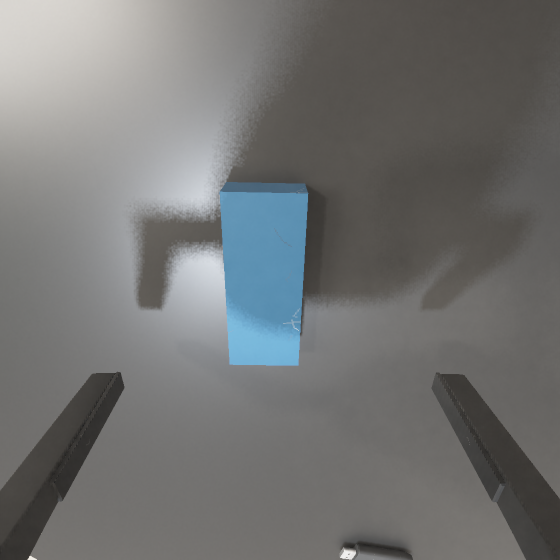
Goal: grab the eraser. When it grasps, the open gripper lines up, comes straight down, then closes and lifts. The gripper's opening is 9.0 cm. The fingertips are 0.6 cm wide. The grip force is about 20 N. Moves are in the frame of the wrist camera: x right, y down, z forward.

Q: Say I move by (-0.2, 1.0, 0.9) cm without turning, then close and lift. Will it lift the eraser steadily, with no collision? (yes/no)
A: no
